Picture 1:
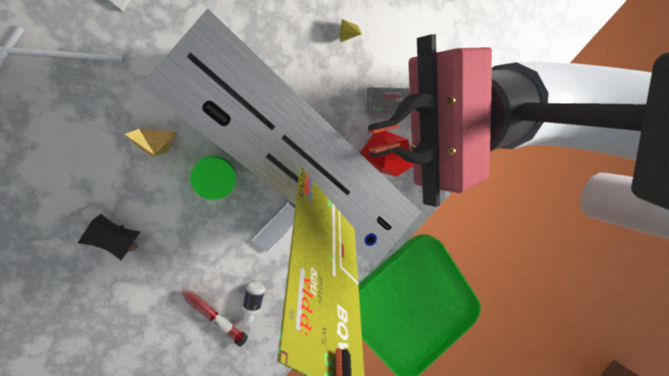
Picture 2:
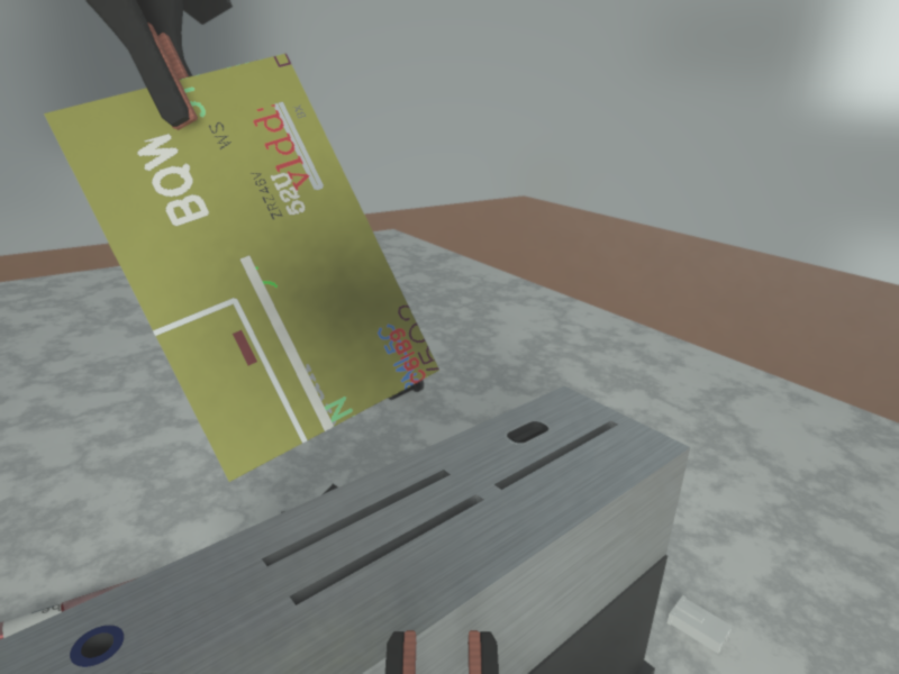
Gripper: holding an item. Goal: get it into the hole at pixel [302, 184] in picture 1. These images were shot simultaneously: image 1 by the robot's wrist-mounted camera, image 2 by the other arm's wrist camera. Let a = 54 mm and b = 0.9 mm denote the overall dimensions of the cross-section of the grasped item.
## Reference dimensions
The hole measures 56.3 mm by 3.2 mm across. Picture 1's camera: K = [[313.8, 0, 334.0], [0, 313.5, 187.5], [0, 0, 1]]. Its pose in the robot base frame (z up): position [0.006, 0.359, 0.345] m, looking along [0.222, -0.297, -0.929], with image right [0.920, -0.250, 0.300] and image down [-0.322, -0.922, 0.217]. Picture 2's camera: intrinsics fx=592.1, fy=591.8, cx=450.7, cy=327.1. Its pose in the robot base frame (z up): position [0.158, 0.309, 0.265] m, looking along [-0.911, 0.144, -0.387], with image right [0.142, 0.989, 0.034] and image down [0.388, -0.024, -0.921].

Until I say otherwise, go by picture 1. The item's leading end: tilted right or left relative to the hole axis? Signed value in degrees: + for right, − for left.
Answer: +15

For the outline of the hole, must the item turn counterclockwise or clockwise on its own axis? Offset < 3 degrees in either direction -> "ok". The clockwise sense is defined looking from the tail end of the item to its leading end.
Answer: counterclockwise

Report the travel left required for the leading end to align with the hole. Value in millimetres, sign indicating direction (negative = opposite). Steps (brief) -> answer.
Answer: Leading end at (329, 200), hole at (302, 184)
Gap along the axis ≈ 32.0 mm
Pushed straight in, it lands at (315, 187)
Its miss has a component of 12.0 px right
Scale that way ≈ 1.58 px/mm
Offset = 12.0 / 1.58 = 7.6 mm
Answer: +7.6

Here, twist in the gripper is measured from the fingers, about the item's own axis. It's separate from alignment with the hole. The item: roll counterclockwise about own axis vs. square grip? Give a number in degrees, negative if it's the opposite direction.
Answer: +31

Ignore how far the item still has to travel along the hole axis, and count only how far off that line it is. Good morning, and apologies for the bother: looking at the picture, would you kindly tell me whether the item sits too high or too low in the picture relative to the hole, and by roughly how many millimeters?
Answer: Too low, by 2.8 mm

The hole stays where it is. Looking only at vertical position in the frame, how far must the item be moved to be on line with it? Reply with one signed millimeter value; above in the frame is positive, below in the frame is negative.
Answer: +2.8 mm

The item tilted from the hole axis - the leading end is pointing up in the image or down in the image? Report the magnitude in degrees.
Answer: up, 30 degrees
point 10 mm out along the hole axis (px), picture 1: (306, 187)
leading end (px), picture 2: (342, 422)
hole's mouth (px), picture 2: (365, 512)
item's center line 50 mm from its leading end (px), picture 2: (245, 226)
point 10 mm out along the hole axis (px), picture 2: (364, 481)
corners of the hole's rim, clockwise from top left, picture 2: (261, 558), (443, 469), (450, 474), (267, 566)
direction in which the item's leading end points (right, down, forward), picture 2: [0.43, 0.90, 0.04]
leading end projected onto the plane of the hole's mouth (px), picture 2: (347, 531)
